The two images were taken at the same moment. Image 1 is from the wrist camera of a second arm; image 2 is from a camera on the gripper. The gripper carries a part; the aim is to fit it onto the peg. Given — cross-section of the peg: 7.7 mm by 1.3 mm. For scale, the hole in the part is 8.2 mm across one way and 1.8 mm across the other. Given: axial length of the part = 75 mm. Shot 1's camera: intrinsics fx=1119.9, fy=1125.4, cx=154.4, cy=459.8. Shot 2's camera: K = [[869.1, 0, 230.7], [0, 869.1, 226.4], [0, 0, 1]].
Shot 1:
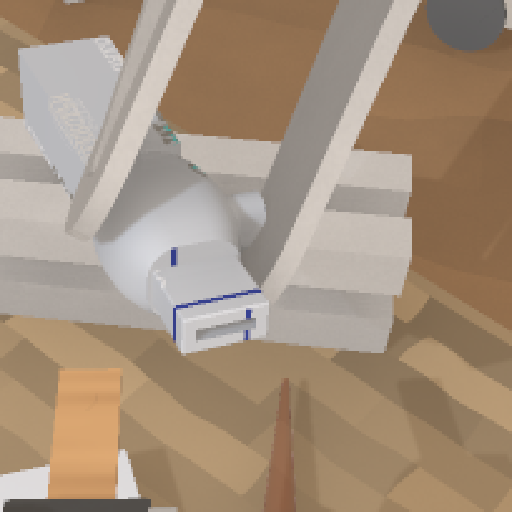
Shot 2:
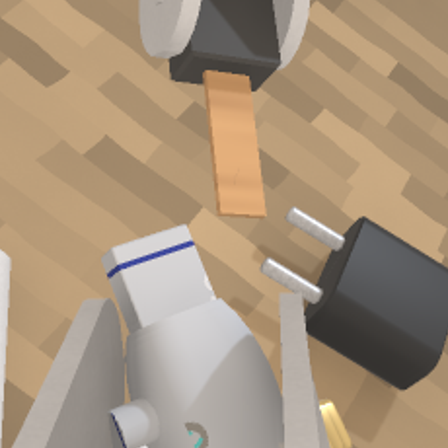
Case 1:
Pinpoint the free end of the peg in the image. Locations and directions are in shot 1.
[90, 372]

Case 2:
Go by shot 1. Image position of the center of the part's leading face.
[226, 329]

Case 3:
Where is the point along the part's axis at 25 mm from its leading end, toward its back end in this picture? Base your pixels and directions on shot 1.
[161, 229]

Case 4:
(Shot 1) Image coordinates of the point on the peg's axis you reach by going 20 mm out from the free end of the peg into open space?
[97, 274]

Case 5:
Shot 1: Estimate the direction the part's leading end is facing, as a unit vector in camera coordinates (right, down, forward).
[0.33, 0.65, -0.69]

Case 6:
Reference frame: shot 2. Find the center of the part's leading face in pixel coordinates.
[143, 240]

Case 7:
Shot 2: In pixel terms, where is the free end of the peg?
[242, 215]

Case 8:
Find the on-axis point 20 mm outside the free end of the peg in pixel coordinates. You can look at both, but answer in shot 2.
[256, 344]

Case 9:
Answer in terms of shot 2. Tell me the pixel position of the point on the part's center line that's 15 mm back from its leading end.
[182, 340]

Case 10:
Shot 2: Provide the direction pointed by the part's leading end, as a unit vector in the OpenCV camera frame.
[-0.38, -0.92, 0.12]

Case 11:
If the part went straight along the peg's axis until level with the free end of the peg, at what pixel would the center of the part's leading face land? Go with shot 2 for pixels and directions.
[140, 203]

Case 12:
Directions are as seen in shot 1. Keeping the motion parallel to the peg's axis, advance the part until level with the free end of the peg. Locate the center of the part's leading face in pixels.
[227, 358]

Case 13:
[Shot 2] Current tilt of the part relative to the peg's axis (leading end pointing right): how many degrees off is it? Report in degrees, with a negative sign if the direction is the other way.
-17

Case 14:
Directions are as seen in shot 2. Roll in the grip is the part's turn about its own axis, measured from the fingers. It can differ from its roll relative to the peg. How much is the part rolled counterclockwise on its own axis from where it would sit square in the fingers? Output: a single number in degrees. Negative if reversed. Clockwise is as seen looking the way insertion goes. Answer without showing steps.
-29

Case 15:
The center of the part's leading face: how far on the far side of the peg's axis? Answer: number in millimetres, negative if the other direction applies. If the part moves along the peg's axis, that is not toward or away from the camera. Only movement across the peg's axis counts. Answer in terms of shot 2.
-9.0

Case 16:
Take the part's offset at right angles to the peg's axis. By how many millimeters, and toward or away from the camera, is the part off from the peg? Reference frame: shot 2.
9.0 mm toward the camera.

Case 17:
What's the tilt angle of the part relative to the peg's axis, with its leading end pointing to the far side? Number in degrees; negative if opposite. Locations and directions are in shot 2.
-11

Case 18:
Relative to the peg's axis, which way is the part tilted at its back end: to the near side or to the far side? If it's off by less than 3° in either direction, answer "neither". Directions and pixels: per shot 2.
Far side

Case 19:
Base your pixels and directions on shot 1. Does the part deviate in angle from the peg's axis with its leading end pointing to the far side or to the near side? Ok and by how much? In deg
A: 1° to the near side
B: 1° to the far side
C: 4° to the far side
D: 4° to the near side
D

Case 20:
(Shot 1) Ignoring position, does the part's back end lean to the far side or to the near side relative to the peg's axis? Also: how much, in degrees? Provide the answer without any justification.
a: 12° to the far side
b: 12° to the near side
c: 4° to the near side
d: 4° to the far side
d
